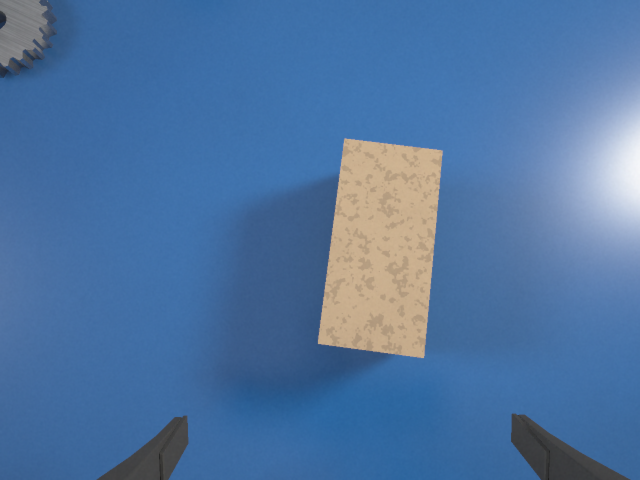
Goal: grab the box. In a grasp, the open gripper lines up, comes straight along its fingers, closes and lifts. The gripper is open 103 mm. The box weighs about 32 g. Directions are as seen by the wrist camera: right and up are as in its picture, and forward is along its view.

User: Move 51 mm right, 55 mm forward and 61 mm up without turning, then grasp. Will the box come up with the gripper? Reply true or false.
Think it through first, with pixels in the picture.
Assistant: Open fingertips: [339, 239] and [574, 237]
Their height above the table: 12 mm
Way in: a finger hits the box at [339, 258].
Answer: false
